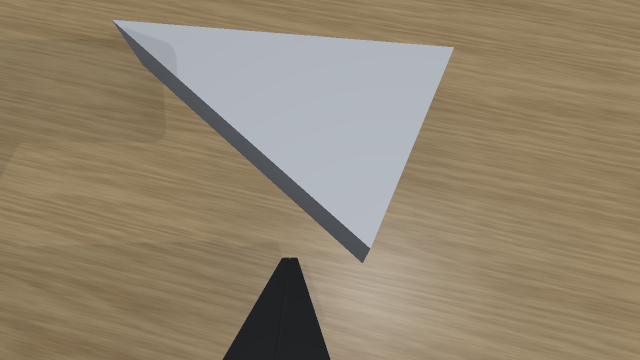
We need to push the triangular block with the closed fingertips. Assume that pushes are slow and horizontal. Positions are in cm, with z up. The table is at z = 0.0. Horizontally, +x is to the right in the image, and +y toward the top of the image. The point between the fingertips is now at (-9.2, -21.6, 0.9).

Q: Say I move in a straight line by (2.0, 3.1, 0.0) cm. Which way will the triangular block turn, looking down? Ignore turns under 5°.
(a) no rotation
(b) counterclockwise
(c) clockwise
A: b
